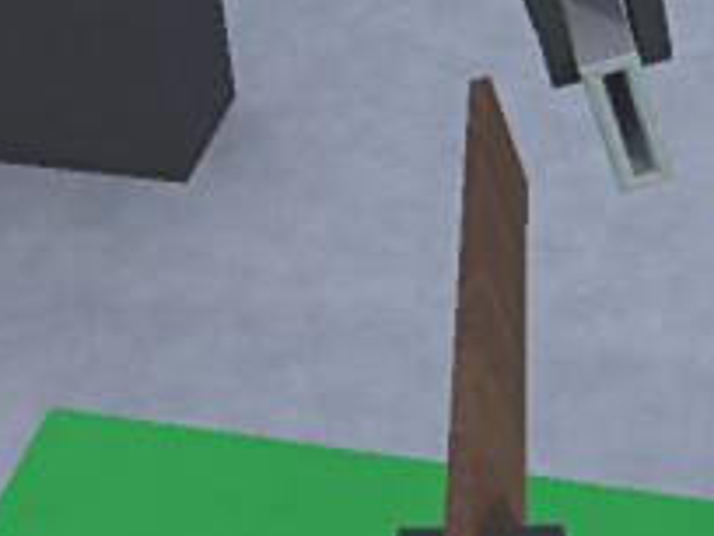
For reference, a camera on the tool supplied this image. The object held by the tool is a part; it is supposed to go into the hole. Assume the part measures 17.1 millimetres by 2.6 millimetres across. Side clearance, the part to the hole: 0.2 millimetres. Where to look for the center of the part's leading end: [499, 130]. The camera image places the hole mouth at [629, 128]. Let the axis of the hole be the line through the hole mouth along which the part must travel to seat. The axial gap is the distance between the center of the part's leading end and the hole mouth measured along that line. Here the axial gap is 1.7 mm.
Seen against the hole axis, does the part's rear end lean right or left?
Left
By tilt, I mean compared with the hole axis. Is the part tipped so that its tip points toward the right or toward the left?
Its tip points toward the right.
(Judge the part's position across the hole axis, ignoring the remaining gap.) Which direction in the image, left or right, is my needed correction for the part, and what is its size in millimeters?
Right, 15.4 mm
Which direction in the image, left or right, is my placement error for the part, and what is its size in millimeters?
Left, 15.4 mm
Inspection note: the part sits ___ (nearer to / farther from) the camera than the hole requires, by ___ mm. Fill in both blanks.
Nearer to, 5.6 mm
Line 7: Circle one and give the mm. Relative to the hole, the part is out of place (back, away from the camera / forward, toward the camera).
Forward, toward the camera, 5.6 mm
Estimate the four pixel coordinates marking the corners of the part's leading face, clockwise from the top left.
[468, 78], [490, 74], [527, 178], [507, 182]
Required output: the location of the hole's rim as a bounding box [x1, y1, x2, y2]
[600, 72, 656, 181]
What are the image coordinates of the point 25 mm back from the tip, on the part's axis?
[494, 286]
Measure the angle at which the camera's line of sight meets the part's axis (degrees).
41
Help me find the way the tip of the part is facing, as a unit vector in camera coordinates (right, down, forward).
[0.03, -0.63, 0.77]
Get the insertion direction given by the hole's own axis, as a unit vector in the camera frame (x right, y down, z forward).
[-0.09, -0.61, 0.79]
